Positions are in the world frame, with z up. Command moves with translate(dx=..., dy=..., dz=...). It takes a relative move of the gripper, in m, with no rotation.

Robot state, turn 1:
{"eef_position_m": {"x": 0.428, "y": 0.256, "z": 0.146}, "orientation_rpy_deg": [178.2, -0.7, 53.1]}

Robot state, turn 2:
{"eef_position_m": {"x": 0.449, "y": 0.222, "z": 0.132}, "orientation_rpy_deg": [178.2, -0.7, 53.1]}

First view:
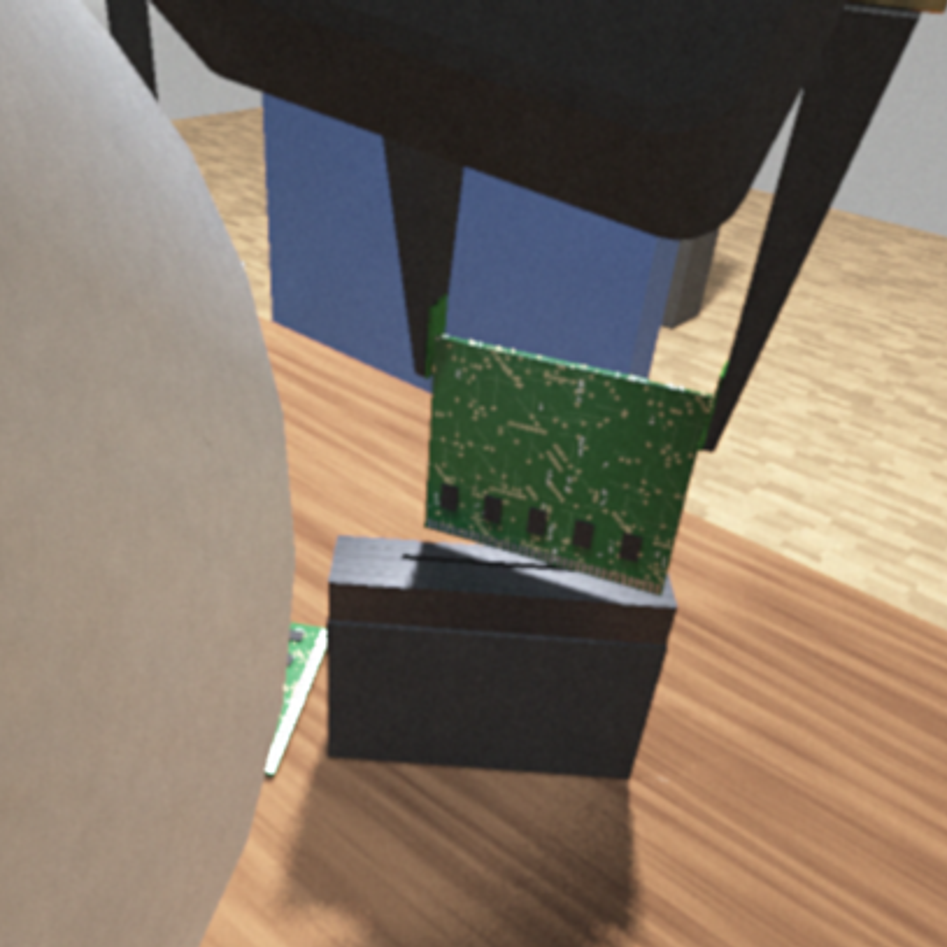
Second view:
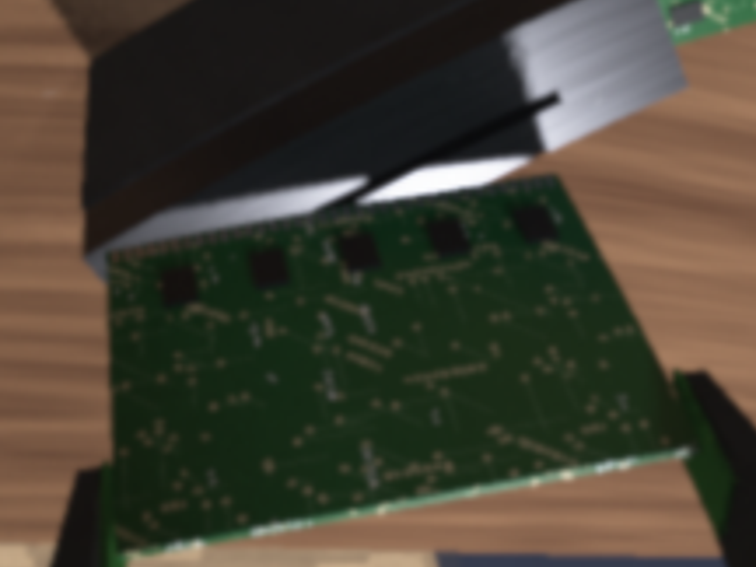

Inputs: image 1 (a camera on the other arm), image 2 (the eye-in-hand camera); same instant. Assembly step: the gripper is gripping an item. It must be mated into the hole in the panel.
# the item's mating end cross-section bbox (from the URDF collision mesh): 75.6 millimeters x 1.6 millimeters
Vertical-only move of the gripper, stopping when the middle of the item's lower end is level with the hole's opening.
translate(dx=0.000, dy=0.000, dz=-0.004)
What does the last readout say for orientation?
[178.2, -0.7, 53.1]
